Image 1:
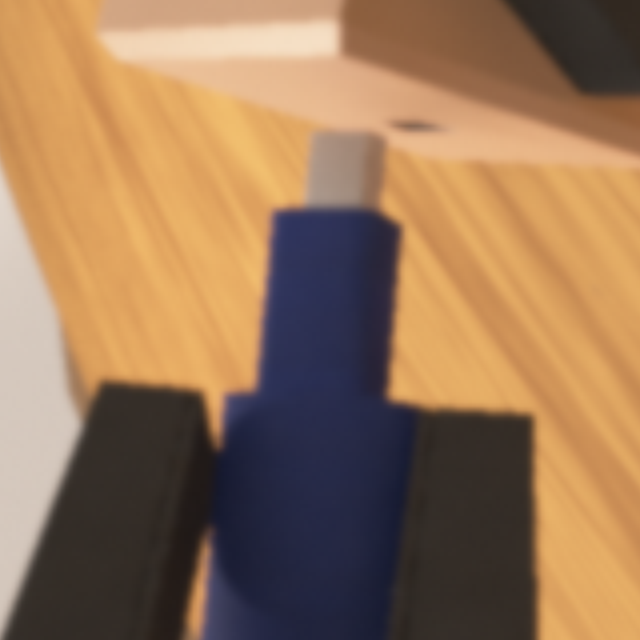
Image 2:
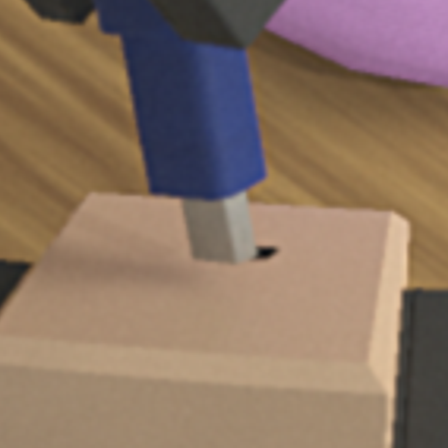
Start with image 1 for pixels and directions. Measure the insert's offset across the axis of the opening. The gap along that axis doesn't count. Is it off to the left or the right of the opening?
left

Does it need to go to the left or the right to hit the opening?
right

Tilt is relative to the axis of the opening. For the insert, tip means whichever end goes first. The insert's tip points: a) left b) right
a

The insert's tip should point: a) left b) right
b

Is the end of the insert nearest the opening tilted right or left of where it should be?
left

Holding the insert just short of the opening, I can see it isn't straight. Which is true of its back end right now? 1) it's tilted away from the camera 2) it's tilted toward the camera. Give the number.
2

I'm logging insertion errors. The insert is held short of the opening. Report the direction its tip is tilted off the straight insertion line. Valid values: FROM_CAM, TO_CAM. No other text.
FROM_CAM

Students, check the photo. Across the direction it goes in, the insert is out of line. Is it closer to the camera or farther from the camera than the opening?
Closer

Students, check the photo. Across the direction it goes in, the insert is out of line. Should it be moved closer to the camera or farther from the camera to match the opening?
Farther
